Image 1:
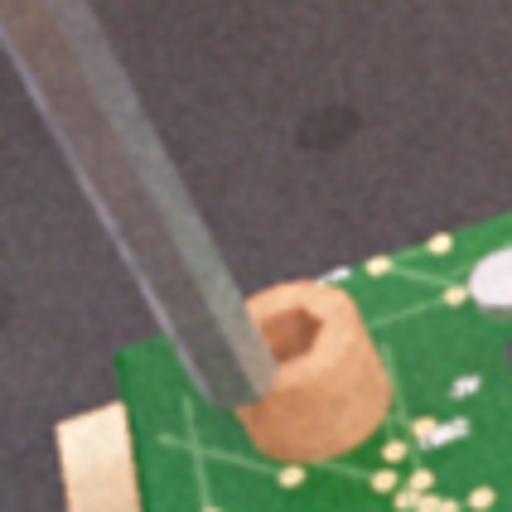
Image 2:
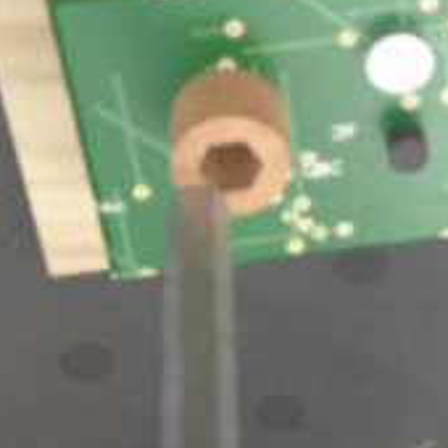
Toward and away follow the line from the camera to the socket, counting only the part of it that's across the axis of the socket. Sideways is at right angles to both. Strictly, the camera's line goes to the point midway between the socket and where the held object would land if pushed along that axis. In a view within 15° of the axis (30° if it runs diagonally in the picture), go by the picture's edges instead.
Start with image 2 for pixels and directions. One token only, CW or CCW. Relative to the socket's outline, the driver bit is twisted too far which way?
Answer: CW
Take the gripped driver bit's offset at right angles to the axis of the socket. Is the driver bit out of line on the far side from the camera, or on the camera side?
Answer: On the far side from the camera, 3.8 mm.
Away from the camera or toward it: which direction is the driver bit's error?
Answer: Away from the camera.
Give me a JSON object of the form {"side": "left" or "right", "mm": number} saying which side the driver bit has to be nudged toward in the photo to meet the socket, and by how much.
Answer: {"side": "right", "mm": 2.9}
